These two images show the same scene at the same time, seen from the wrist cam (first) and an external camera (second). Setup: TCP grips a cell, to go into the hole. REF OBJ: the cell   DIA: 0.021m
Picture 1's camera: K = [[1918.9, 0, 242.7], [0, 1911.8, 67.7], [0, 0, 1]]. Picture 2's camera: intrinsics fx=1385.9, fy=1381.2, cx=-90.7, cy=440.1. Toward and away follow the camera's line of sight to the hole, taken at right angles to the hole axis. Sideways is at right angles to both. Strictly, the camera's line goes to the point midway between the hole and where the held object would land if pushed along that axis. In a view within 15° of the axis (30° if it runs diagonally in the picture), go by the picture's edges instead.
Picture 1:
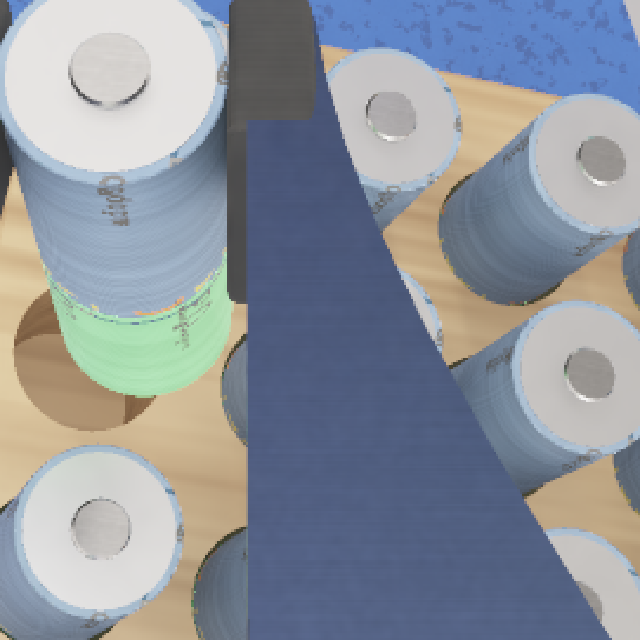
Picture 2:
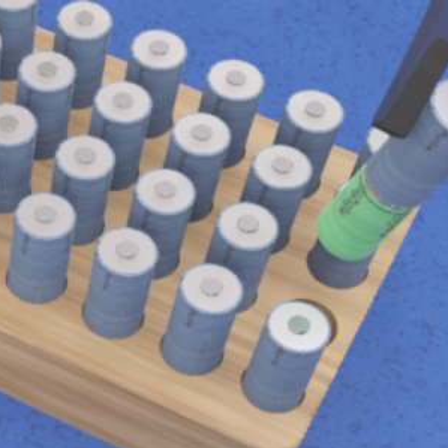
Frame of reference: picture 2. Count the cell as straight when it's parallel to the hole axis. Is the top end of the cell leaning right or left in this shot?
Right.

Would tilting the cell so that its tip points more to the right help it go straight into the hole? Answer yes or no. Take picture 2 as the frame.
yes

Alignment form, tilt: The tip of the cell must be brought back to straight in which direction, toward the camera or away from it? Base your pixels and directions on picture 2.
The tip must be brought back 2° toward the camera.

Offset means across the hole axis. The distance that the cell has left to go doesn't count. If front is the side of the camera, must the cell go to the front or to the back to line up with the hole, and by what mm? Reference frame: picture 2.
To the front, 5.5 mm.

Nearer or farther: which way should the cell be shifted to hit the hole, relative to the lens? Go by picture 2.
Nearer

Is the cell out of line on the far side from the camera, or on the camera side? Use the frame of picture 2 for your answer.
On the far side from the camera, 5.5 mm.
